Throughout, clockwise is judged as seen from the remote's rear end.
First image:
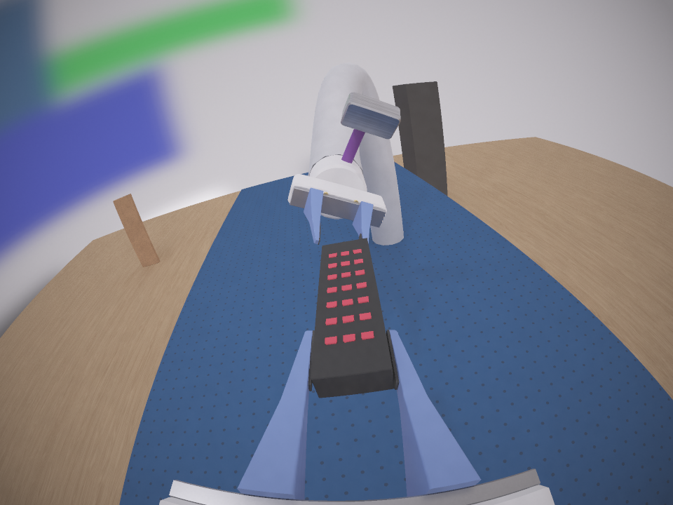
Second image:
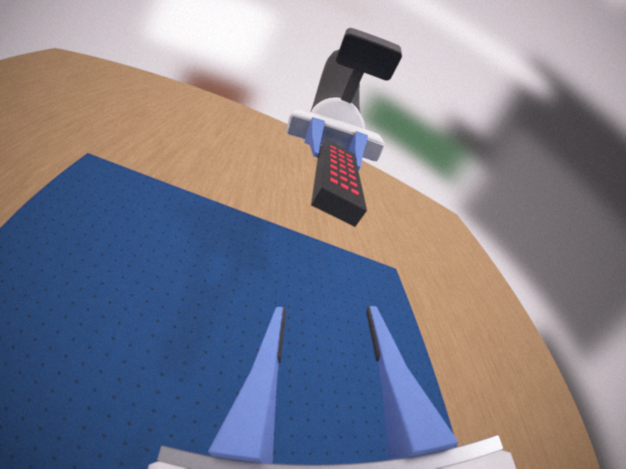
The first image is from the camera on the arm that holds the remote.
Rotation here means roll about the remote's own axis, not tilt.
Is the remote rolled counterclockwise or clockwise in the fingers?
counterclockwise
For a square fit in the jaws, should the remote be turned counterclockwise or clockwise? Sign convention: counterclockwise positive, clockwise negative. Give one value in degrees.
-10.8
